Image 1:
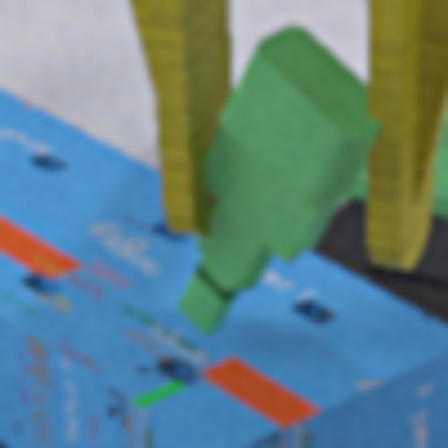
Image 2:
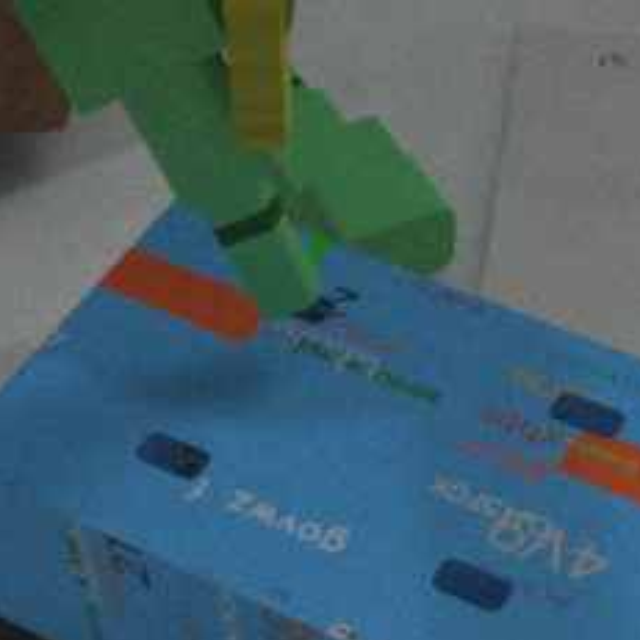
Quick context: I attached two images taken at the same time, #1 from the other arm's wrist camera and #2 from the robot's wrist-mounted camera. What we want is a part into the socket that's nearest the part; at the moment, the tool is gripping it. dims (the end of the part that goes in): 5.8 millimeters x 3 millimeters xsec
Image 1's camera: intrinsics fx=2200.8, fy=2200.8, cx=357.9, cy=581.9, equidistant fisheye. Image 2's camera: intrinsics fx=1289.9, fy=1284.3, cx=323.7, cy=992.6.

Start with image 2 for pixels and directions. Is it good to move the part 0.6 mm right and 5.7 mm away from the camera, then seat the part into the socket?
Not yet. Tilt the part's back end 26 degrees right and 13 degrees towards the camera, pivoting on its tip. Twist it 11 degrees clockwise, as seen from its back end. Then make that move, and push it straight in.
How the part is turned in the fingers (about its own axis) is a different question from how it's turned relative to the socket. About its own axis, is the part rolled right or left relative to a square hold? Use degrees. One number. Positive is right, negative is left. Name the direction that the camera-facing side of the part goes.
-21
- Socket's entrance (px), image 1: [180, 371]
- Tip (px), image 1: [198, 316]
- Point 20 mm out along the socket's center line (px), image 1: [173, 223]
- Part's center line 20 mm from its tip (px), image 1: [254, 211]
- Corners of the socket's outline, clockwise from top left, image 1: [152, 366], [175, 356], [208, 376], [185, 387]
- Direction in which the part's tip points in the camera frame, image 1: [-0.37, 0.51, 0.78]
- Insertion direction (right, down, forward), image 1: [0.00, 0.80, 0.60]
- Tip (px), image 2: [293, 303]
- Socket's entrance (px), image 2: [299, 303]
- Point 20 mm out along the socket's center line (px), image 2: [287, 72]
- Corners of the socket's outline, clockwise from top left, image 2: [280, 279], [339, 302], [319, 326], [259, 303]
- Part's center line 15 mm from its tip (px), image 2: [199, 131]
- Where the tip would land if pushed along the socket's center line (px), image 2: [295, 347]
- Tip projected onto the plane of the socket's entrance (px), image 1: [199, 348]
